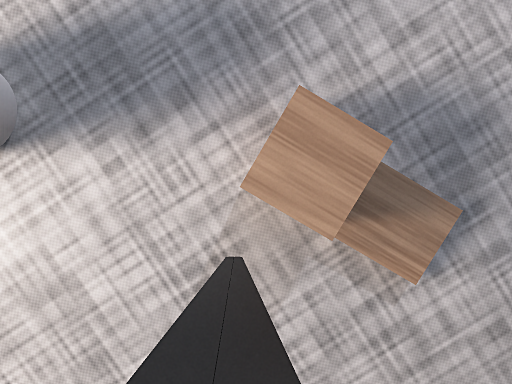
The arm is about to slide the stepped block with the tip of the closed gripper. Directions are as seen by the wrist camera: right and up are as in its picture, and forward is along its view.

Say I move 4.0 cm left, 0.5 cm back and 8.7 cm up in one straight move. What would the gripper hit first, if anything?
Nothing

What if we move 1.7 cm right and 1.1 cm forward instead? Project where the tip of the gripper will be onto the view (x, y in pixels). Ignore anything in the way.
(269, 256)

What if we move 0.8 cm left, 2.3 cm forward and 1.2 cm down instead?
(222, 272)
